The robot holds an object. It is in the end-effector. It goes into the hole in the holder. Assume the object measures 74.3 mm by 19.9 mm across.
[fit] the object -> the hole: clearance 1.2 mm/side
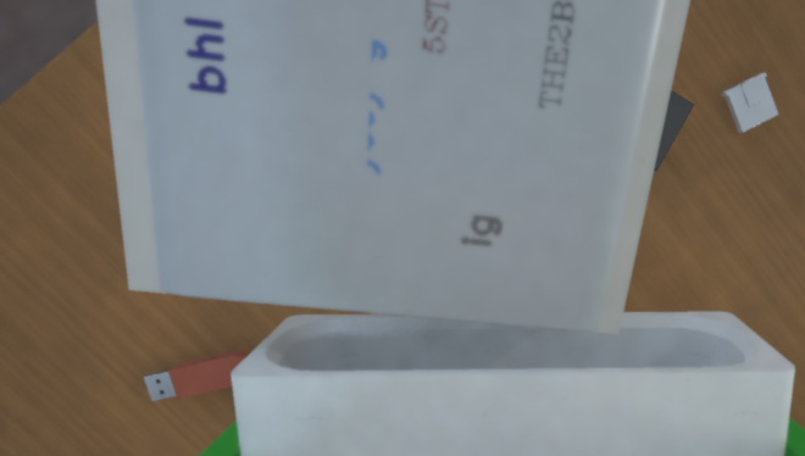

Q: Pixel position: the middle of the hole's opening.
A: (514,339)

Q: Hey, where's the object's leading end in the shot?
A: (393,289)

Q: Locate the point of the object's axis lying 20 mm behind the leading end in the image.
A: (401,170)

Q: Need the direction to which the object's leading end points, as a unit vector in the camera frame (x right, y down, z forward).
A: [-0.13, 0.91, 0.38]

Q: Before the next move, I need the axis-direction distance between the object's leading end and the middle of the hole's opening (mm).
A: 8.8

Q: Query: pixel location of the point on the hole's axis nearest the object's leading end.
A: (514,289)

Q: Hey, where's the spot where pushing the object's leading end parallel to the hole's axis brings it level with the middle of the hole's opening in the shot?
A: (396,340)

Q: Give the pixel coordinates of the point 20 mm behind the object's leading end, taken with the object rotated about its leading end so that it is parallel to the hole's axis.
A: (387,166)

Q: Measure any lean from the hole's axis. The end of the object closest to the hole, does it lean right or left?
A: It leans left.

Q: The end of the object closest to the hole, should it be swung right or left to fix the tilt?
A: It should be swung right.

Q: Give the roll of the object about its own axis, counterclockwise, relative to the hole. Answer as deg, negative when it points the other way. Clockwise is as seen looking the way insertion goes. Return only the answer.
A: 2.0

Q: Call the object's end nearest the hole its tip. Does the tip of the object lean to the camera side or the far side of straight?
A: It leans to the far side, by 8.5°.

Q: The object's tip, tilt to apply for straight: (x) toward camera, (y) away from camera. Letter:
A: x

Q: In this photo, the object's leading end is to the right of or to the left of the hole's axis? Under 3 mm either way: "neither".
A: Left

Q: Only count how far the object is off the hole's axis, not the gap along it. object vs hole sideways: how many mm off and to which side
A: 19.8 mm, left

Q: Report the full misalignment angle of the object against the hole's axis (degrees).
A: 10.7
